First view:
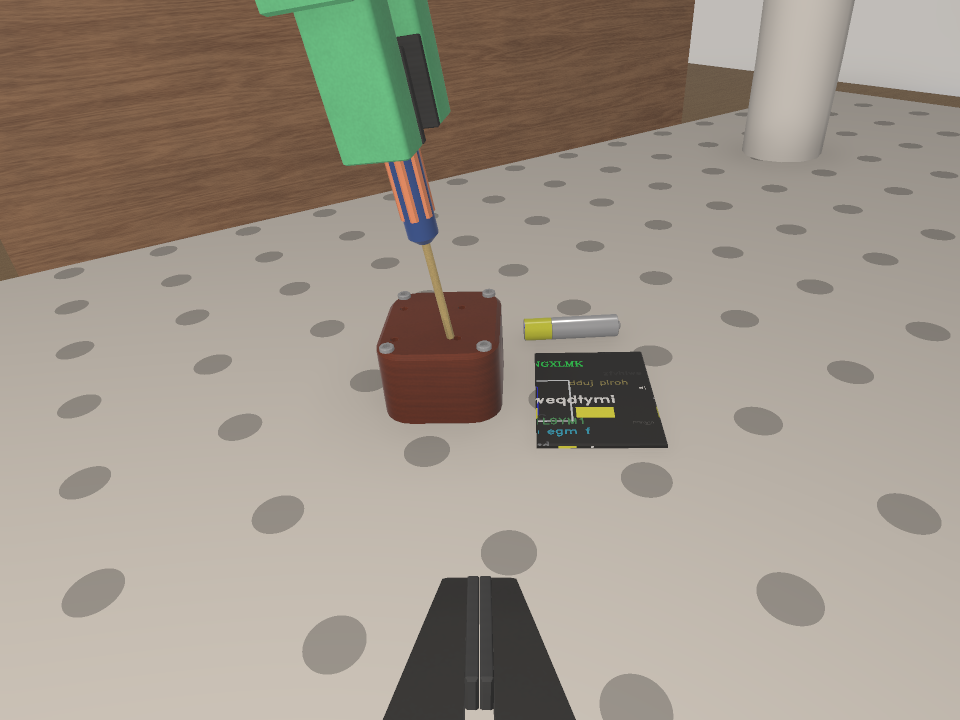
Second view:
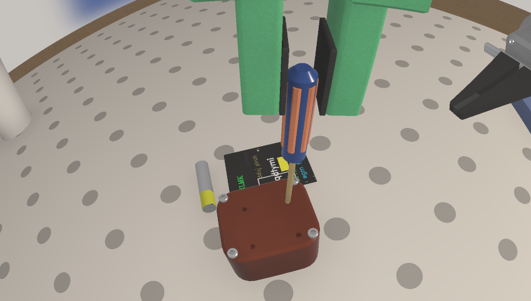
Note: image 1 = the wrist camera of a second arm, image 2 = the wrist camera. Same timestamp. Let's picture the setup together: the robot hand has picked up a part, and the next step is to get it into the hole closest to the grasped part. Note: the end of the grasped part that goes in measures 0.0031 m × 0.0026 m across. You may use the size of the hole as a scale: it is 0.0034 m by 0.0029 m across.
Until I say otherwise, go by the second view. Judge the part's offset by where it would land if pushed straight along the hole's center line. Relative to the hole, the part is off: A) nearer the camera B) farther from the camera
A
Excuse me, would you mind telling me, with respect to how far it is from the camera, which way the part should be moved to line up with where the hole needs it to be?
Farther from the camera
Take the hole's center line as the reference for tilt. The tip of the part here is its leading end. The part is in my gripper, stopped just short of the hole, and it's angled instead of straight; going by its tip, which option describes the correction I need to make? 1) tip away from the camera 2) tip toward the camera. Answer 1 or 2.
2
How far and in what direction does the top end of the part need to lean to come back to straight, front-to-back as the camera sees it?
6° away from the camera
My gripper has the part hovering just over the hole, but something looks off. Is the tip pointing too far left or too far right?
Too far left.
